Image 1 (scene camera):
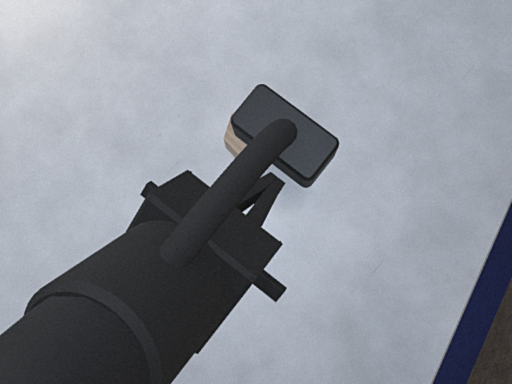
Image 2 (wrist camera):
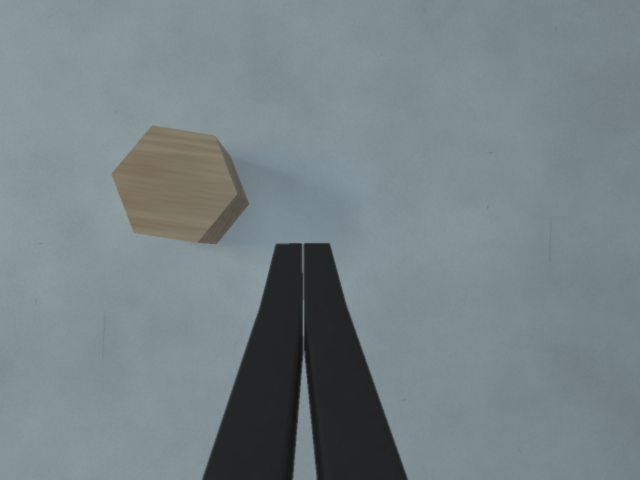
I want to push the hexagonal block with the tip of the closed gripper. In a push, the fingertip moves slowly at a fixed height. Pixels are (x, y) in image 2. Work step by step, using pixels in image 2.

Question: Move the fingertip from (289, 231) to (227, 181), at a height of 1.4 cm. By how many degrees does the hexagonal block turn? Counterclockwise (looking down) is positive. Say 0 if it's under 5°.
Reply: Center of mass: (187, 190)
Looking along the push, its line passes 1.2 cm right of the center of mass.
Pushing on the right turns it counterclockwise.
Answer: 26
